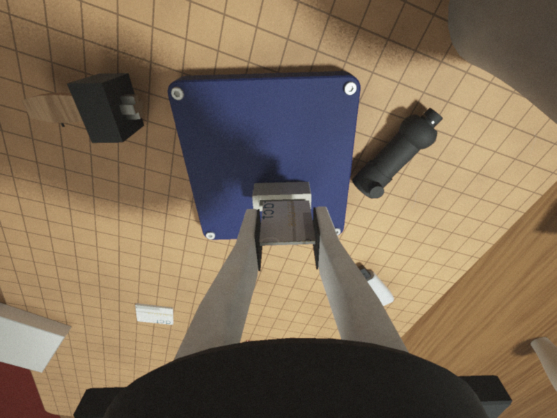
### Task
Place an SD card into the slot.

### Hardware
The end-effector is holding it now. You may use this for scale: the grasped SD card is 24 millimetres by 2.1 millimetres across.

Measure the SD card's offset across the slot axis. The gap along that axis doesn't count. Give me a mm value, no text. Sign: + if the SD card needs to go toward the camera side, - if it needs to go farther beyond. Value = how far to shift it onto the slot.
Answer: -5.2

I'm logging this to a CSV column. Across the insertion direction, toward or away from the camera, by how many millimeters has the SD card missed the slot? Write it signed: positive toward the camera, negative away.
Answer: 5.2

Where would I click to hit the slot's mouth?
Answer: [282, 202]

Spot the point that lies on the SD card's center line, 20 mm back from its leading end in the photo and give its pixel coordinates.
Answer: [286, 226]

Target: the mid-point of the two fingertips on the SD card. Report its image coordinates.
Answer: [286, 225]

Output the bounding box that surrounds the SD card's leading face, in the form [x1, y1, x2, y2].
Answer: [263, 200, 309, 204]

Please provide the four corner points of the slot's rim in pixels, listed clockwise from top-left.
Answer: [258, 200], [305, 199], [305, 204], [259, 206]

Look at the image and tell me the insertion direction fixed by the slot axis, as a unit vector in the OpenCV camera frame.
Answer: [-0.02, -0.57, 0.82]

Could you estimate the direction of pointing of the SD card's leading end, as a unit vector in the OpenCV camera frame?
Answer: [-0.02, -0.57, 0.82]

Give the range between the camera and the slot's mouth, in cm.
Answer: 15.4 cm

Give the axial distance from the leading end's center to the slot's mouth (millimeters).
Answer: 7.8

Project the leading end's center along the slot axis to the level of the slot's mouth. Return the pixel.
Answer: [285, 194]
